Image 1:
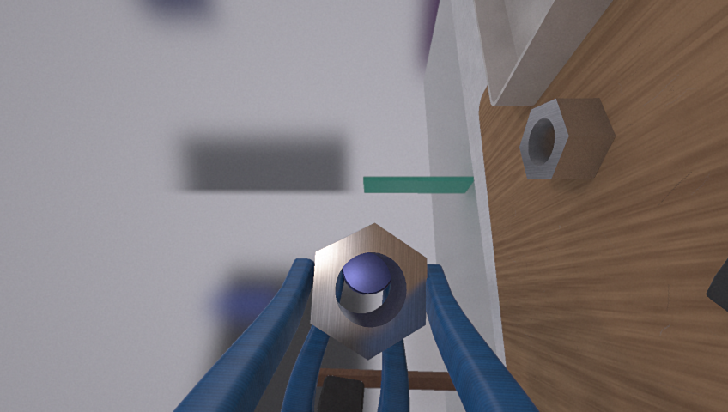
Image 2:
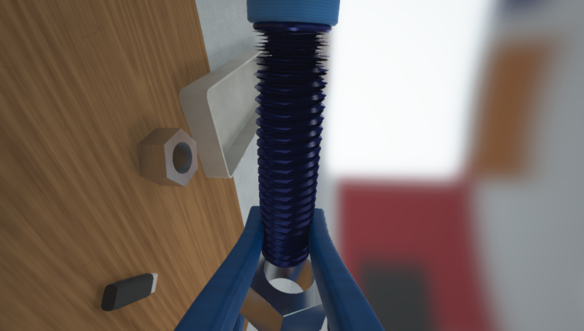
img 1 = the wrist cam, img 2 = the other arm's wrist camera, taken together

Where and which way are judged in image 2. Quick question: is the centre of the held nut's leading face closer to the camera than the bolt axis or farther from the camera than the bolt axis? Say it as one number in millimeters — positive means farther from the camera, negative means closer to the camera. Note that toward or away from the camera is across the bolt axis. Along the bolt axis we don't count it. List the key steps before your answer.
Leading end at [289, 269], bolt at [286, 248]
Gap along the axis ≈ 6.8 mm
Pushed straight on, it lands at [290, 259]
Its miss has a component of 11.6 px closer to the camera
Scale that way ≈ 1.74 px/mm
Offset = 11.6 / 1.74 = 6.7 mm
So: -6.7
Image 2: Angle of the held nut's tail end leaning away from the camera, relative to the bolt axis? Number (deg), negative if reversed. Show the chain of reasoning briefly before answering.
Leading end at [289, 269]
20 mm back along its center line: [283, 298]
If it were straight, that would be at [288, 295]
The difference has a component of 3.1 px closer to the camera
At about 1.93 px/mm, that's 3.1 / 1.93 = 1.6 mm
Its tail end leans asin(1.6 / 20) = 5° that way, so its leading end points farther from the camera
So: -5
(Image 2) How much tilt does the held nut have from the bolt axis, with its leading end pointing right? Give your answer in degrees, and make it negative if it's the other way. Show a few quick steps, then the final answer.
Leading end at [289, 269]
20 mm back along its center line: [283, 298]
If it were straight, that would be at [288, 295]
The difference has a component of 5.4 px left
At about 1.97 px/mm, that's 5.4 / 1.97 = 2.7 mm
Its tail end leans asin(2.7 / 20) = 8° that way, so its leading end points right
So: 8
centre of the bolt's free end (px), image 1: [368, 266]
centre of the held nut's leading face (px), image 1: [361, 281]
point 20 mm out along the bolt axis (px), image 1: [371, 264]
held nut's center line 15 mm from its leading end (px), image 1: [368, 286]
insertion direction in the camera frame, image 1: [-0.04, 0.24, 0.97]
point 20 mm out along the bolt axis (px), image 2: [285, 275]
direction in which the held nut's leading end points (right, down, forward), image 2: [0.17, -0.90, -0.40]
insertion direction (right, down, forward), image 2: [0.03, -0.88, -0.48]
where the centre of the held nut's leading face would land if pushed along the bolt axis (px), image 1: [361, 281]
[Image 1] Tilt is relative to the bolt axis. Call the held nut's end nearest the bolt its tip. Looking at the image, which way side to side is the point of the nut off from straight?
Left
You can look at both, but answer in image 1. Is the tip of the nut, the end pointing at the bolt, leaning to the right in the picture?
No
